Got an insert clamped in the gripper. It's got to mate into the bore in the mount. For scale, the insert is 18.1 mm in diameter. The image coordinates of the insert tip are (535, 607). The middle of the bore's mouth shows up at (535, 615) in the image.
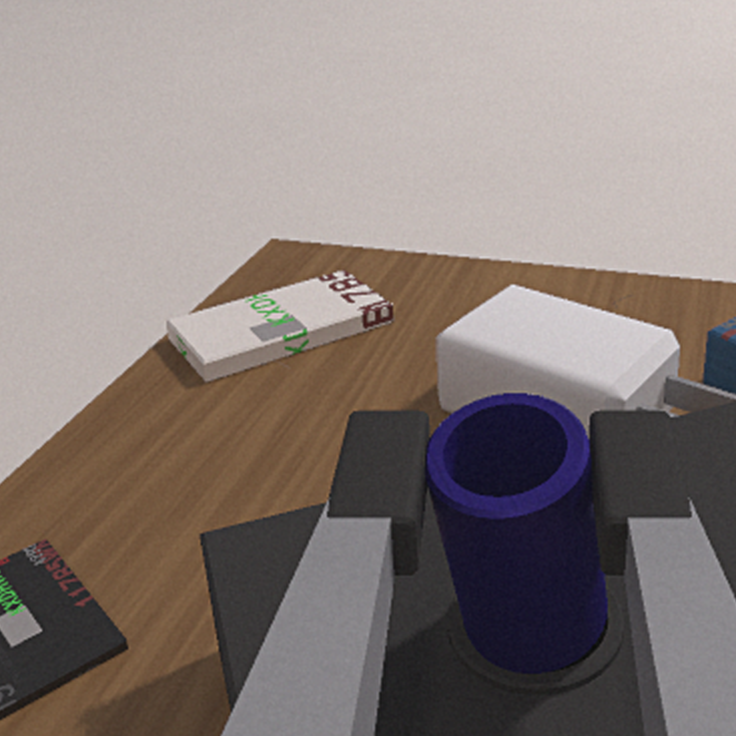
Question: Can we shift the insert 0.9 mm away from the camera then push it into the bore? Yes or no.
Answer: No. Tilt the insert's top 7° right and 11° away from the camera, pivoting on its leading end. Then make that move, and guide it straight in.

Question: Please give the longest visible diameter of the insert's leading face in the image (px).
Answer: 145

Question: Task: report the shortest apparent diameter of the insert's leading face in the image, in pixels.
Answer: 124

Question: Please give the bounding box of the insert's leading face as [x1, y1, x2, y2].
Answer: [463, 547, 607, 673]

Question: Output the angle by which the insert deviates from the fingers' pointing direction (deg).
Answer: 80

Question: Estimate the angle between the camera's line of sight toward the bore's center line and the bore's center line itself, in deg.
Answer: 46

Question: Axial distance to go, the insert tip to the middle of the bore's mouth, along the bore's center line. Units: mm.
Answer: 2.2 mm

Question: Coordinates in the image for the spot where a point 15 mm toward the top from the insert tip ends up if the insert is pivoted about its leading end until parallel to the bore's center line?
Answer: (536, 510)

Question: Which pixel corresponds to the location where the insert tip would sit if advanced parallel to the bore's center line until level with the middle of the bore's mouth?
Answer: (534, 620)
